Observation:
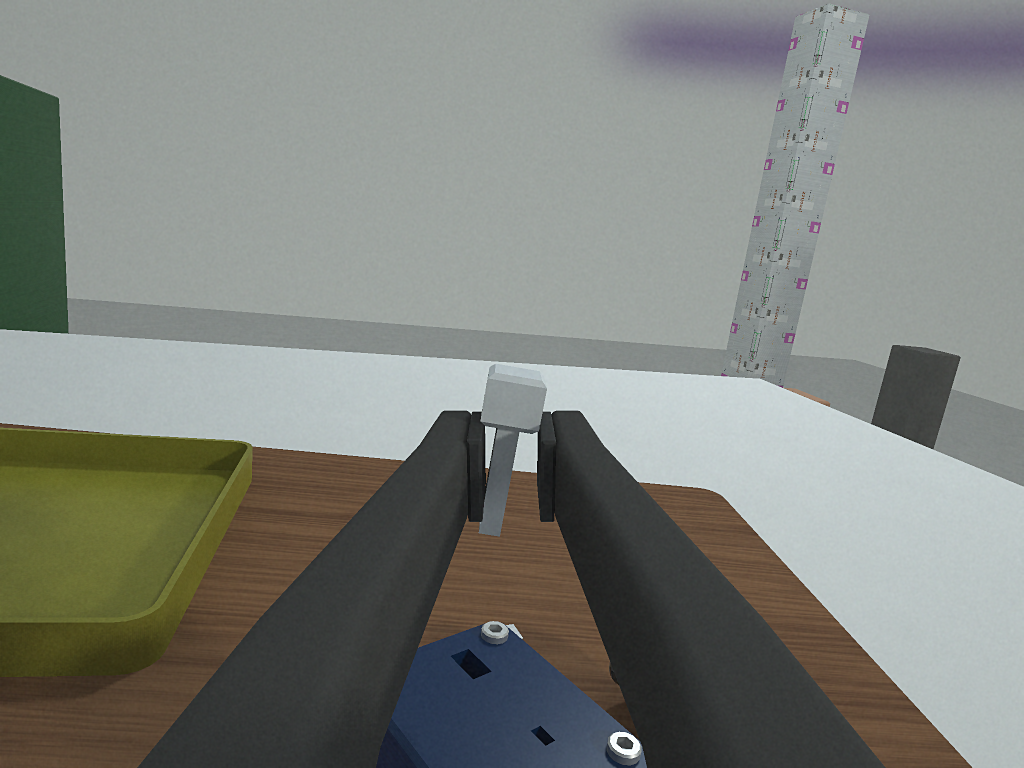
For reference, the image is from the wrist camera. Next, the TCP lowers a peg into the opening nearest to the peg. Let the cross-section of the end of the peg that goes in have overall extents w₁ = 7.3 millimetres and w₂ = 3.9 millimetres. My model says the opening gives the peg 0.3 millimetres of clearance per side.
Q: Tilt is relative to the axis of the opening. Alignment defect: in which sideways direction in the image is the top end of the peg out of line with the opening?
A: Right

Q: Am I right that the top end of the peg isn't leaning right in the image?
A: No

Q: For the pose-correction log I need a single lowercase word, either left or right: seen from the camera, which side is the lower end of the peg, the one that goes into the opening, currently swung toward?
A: left

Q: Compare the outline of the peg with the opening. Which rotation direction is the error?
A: Clockwise

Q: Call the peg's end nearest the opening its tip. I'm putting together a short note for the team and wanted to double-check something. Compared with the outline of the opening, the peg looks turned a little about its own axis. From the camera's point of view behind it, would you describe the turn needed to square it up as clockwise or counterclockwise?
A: Counterclockwise
